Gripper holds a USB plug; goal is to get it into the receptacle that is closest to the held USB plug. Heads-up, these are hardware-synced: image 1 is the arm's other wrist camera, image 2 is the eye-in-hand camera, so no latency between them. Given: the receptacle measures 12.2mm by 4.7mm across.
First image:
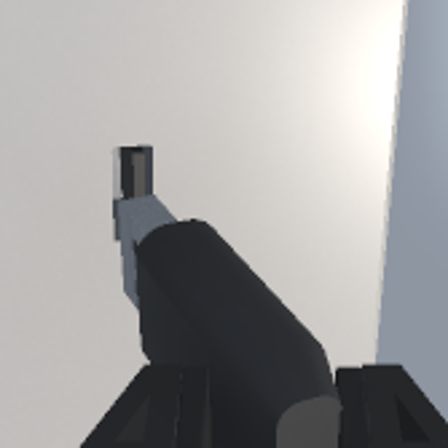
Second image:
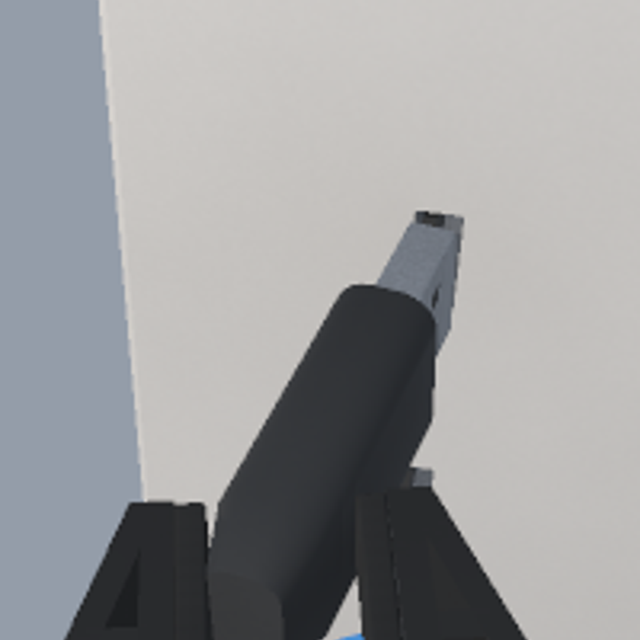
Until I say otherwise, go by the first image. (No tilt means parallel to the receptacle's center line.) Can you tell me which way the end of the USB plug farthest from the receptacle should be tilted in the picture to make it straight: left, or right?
Left

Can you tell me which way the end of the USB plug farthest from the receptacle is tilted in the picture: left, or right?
Right

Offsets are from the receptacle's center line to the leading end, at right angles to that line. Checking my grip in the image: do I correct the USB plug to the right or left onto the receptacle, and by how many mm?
Right, 1.3 mm

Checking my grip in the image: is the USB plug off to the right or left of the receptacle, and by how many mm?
Left, 1.3 mm

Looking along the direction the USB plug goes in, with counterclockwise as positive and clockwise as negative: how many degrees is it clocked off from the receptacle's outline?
3°

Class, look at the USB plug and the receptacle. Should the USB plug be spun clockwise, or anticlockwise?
clockwise

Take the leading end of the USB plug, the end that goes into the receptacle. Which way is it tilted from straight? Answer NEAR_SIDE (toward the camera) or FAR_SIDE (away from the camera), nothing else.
NEAR_SIDE

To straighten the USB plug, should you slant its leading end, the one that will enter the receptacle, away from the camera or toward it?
away

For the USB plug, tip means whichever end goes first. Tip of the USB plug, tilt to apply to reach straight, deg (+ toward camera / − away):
-3°

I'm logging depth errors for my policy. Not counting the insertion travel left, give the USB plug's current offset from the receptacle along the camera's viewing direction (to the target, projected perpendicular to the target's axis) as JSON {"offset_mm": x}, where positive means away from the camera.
{"offset_mm": 3.3}

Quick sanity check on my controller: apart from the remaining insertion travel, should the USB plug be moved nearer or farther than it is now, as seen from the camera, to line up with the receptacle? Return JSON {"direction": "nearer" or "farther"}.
{"direction": "nearer"}
